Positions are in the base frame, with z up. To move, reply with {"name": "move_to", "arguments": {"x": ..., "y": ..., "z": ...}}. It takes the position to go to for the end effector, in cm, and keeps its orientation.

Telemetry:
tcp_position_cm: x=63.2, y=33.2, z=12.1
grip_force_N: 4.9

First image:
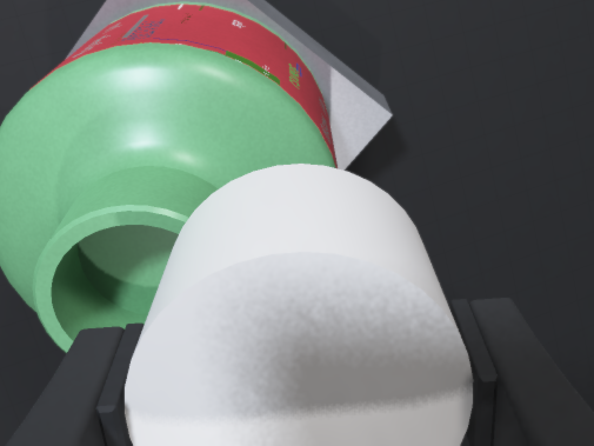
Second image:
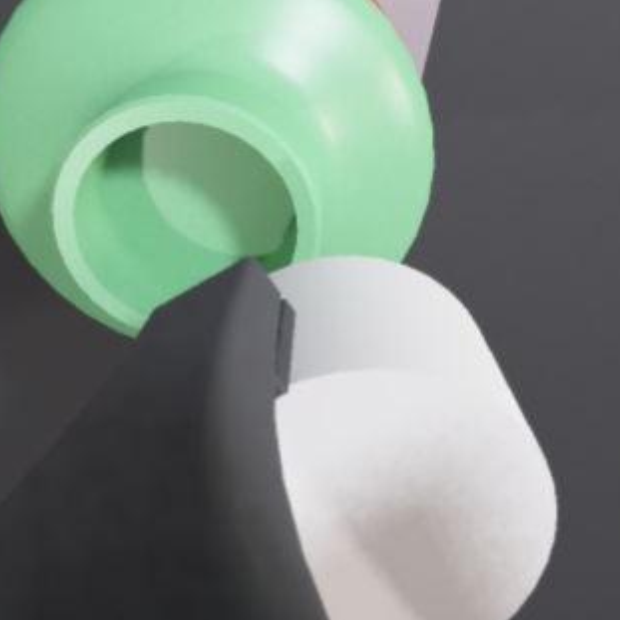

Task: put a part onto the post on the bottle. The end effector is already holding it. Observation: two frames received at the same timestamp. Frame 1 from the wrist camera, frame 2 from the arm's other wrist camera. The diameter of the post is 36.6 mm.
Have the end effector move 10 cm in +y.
{"name": "move_to", "arguments": {"x": 63.2, "y": 43.2, "z": 12.1}}
